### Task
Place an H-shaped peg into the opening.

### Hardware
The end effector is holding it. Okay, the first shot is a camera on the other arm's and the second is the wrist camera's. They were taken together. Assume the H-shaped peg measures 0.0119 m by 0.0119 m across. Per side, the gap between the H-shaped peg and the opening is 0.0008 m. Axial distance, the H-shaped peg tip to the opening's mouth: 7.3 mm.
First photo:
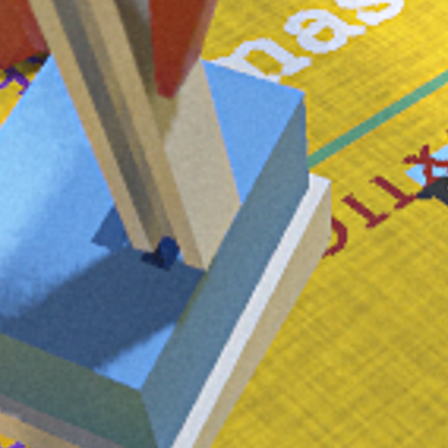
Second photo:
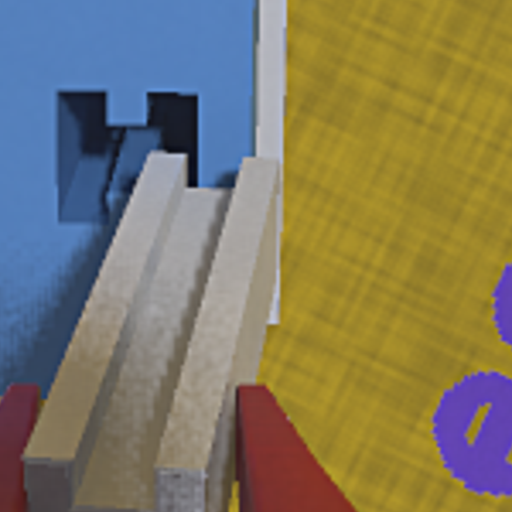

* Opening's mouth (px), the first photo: [149, 221]
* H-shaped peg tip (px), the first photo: [187, 226]
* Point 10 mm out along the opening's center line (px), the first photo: [140, 184]
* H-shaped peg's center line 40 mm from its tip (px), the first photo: [124, 43]
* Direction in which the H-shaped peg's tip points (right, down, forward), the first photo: [0.18, 0.52, 0.84]
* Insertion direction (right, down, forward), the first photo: [0.10, 0.53, 0.84]
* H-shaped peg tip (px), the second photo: [214, 214]
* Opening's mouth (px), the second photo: [127, 159]
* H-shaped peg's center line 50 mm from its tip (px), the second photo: [127, 499]
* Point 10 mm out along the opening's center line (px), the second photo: [116, 195]
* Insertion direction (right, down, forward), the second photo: [0.09, -0.31, 0.95]
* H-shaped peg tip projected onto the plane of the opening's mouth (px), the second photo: [218, 187]
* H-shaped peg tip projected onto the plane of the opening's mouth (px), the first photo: [193, 253]
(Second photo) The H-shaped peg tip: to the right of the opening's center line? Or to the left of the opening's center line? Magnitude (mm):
Right, 9.0 mm
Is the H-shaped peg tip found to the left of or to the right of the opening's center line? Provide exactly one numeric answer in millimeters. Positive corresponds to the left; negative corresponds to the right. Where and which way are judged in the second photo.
-9.0
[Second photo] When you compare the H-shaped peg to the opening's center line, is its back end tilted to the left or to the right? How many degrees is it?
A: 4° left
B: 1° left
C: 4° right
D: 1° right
A
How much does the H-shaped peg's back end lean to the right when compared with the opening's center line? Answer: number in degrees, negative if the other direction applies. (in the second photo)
-4
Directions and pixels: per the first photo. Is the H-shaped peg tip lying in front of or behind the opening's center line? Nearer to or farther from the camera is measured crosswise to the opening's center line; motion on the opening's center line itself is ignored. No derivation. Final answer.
In front
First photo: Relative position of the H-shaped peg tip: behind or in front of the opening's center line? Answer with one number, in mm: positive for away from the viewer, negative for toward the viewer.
-7.3
